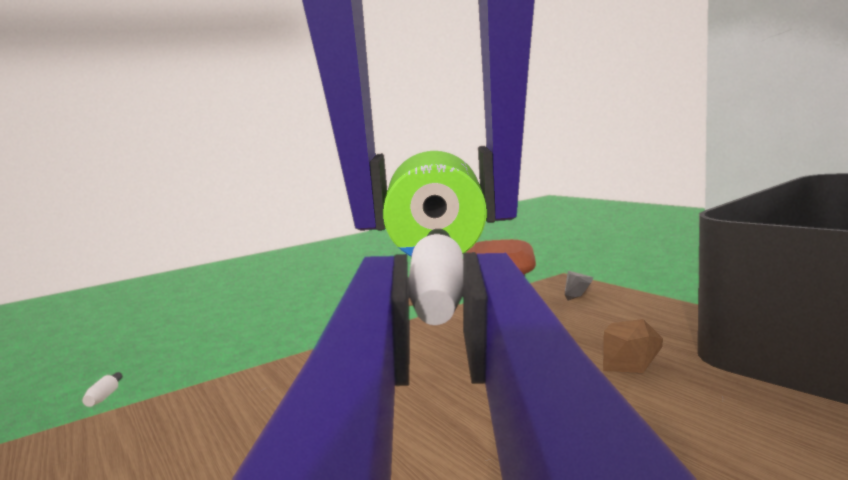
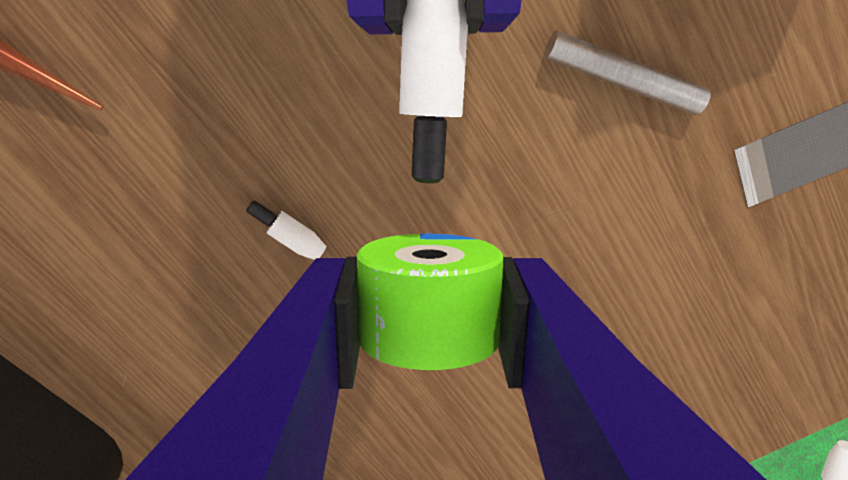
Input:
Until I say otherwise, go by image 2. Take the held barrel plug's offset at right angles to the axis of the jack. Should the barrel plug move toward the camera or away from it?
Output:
toward

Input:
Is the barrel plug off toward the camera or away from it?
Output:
away

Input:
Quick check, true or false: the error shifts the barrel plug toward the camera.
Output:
False

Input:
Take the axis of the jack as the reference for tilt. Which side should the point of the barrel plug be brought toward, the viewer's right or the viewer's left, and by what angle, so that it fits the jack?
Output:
The viewer's right, 2°
